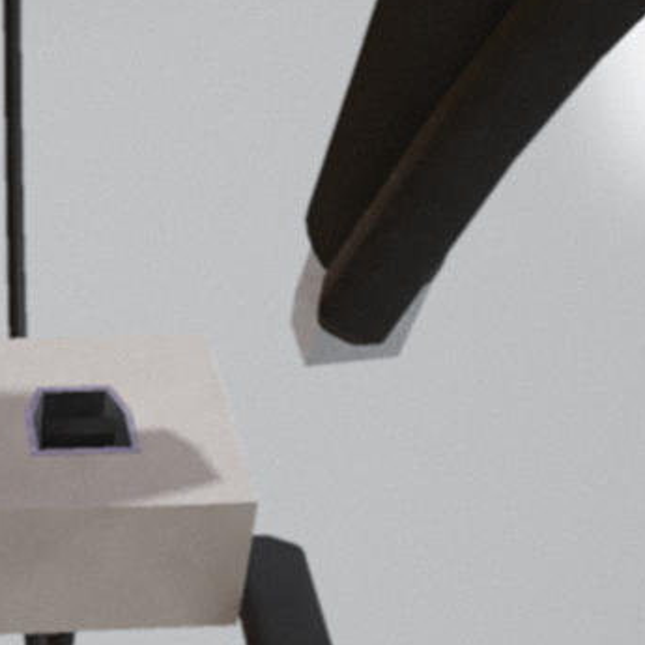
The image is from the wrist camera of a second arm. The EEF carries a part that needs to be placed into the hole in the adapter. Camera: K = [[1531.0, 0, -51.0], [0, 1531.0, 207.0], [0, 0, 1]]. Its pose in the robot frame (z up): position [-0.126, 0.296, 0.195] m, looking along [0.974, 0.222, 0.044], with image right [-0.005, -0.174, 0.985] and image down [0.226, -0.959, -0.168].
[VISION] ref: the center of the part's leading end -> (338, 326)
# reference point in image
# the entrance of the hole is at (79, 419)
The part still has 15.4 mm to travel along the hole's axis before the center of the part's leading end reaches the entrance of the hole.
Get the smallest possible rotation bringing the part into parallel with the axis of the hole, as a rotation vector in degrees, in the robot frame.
[-1, 3, -17]
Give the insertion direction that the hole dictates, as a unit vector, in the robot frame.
[0.74, -0.67, -0.12]
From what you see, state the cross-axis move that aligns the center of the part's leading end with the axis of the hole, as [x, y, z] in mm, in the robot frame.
[3.5, 7.5, -19.4]
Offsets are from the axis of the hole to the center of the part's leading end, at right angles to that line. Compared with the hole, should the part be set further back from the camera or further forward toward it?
Further back
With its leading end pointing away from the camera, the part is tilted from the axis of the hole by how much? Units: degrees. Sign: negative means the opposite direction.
17
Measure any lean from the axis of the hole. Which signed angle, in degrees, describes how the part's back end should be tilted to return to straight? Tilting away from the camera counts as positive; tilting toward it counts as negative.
+17°
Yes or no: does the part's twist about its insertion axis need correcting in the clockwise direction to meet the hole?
Yes
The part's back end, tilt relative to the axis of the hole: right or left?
Right
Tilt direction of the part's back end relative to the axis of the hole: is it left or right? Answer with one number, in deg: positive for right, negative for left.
4
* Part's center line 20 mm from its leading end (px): (398, 175)
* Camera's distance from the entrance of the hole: 14.4 cm
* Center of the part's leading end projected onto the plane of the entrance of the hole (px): (311, 461)
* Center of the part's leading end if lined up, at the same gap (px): (90, 286)
